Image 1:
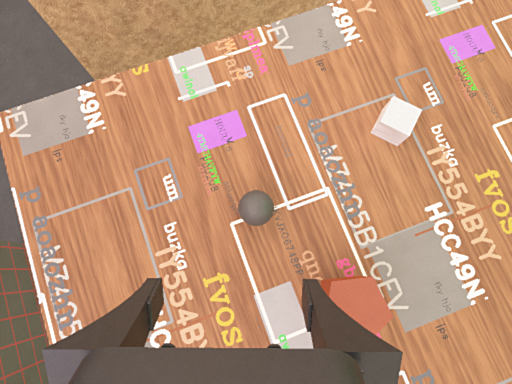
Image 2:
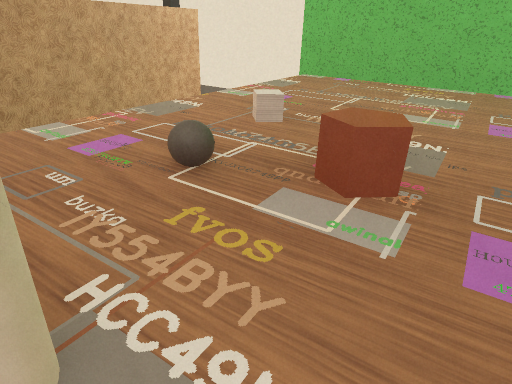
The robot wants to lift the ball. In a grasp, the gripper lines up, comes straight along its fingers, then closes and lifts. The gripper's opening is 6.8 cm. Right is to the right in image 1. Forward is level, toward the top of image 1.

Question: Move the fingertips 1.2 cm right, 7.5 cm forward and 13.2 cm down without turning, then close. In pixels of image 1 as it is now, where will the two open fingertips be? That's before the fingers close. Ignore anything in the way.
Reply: (217, 193) and (294, 194)

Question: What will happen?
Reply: It slips out of the fingers as they lift.
